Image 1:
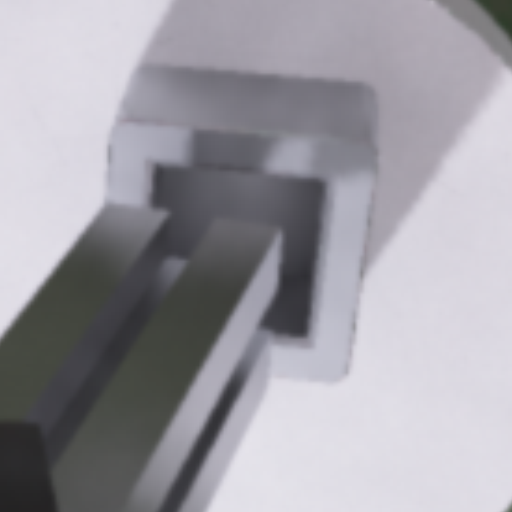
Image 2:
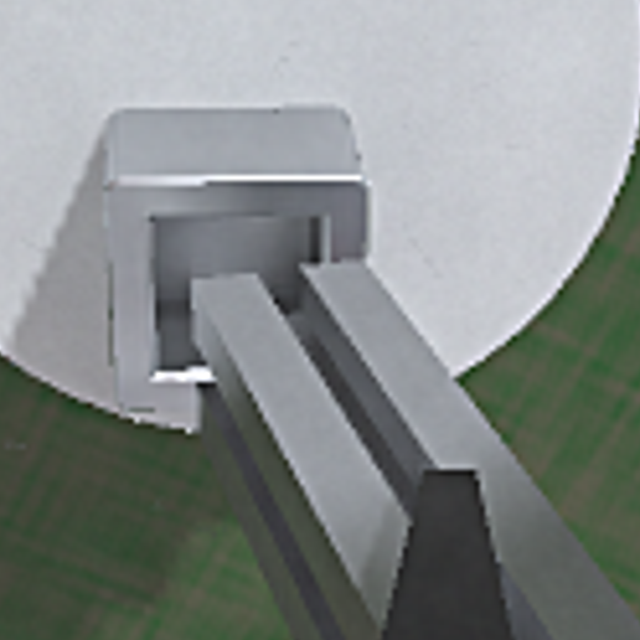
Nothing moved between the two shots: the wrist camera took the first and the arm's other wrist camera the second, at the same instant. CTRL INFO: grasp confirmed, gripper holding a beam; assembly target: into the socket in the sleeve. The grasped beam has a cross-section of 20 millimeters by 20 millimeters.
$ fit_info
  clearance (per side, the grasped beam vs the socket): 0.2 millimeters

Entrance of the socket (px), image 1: (231, 255)
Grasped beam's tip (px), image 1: (187, 296)
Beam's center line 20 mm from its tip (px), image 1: (138, 375)
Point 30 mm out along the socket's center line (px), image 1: (215, 361)
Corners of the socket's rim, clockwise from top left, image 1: (152, 166), (328, 182), (307, 341), (139, 324)
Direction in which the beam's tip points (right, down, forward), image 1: [0.36, -0.46, 0.81]
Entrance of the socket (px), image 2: (238, 298)
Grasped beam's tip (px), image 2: (280, 350)
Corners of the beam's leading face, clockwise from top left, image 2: (190, 280), (363, 259), (365, 415), (200, 439)
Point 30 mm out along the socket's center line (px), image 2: (252, 422)
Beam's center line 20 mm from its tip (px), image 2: (327, 427)
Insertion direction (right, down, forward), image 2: [-0.12, -0.52, 0.85]
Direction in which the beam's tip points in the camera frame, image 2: [-0.30, -0.46, 0.84]
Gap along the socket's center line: 13.6 mm
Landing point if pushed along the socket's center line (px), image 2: (273, 297)
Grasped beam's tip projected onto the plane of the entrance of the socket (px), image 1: (196, 251)

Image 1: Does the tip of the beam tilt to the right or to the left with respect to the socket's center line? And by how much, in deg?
10.0° right

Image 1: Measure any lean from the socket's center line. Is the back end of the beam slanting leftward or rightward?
It slants leftward.

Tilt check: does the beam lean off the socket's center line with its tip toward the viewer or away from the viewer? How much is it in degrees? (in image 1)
3.7° toward

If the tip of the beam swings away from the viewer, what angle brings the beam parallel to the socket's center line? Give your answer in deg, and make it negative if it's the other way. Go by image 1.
3.7

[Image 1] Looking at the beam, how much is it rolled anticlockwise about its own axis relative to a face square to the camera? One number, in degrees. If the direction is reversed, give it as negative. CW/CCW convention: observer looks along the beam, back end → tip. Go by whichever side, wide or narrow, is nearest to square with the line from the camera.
25.3

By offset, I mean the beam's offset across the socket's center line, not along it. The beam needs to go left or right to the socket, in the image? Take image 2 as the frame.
Left

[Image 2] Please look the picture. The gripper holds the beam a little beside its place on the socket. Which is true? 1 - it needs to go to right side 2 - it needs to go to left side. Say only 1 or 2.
2
